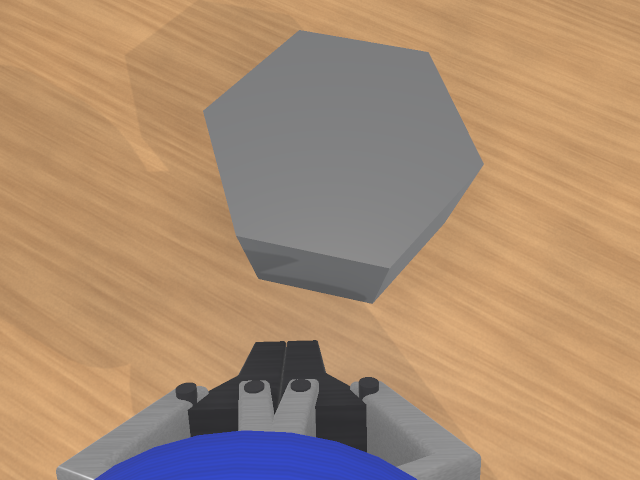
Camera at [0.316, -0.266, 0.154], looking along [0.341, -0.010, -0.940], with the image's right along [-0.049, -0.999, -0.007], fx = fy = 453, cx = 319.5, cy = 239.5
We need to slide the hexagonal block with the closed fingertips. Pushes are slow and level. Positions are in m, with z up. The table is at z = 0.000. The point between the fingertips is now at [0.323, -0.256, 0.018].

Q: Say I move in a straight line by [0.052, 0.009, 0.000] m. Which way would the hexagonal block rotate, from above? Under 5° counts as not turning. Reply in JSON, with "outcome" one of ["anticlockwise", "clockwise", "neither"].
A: {"outcome": "clockwise"}
